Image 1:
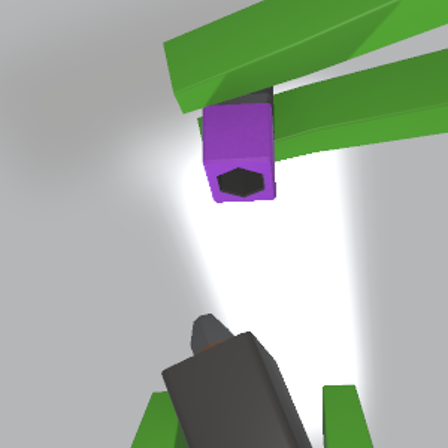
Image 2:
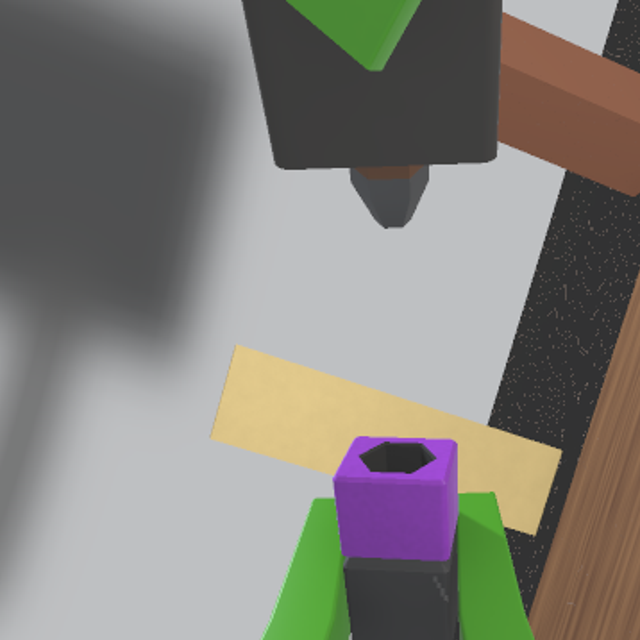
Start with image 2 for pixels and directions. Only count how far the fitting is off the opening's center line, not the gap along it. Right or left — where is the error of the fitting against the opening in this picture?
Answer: Right
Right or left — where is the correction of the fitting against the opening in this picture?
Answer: Left
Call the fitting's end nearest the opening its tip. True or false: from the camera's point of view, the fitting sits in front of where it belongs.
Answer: False
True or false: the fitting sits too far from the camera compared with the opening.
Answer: True
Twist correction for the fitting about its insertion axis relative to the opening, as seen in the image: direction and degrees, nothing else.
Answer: clockwise 9.7°
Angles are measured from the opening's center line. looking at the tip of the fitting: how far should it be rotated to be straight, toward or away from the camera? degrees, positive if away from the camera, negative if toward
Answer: -20.4°
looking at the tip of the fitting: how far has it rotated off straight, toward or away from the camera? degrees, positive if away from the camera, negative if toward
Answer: +20.4°
